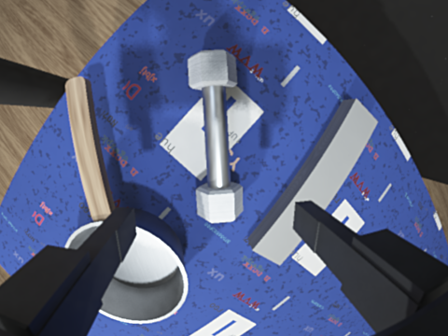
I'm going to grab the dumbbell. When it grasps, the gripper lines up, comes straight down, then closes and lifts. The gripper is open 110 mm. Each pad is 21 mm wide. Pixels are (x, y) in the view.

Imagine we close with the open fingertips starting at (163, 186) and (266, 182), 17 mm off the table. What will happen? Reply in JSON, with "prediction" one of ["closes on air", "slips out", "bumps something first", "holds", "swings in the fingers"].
{"prediction": "swings in the fingers"}
